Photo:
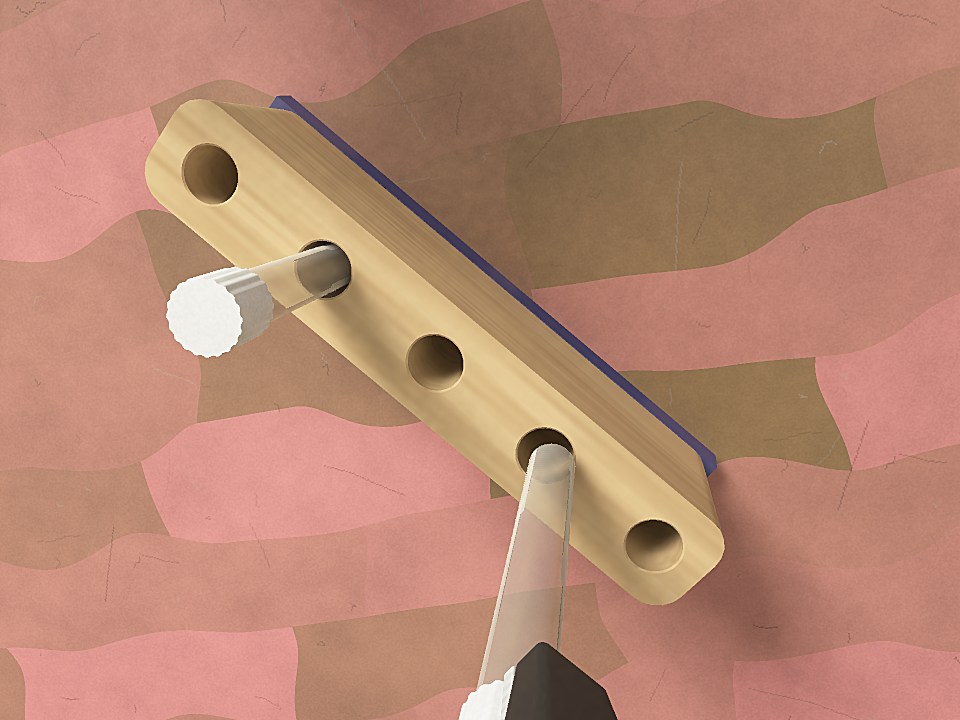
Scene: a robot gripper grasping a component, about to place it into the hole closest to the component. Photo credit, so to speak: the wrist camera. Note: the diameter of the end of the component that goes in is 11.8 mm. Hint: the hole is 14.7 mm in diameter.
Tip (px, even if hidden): (552, 463)
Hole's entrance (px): (545, 455)
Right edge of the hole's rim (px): (573, 462)
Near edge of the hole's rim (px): (551, 429)
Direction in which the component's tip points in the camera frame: [0.15, -0.26, 0.95]
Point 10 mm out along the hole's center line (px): (541, 470)
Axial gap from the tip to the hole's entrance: 1.2 mm
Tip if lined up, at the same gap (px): (544, 457)
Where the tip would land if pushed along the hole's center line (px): (552, 462)

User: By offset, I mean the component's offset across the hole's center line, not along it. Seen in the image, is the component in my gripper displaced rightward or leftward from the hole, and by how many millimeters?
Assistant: Rightward, 2.1 mm

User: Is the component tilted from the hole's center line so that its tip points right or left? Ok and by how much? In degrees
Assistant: 1° left

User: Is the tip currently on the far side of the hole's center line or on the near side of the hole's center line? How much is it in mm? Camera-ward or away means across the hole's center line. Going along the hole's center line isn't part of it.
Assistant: 1.3 mm to the far side

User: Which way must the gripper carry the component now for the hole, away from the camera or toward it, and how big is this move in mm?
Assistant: Toward the camera, 1.3 mm.
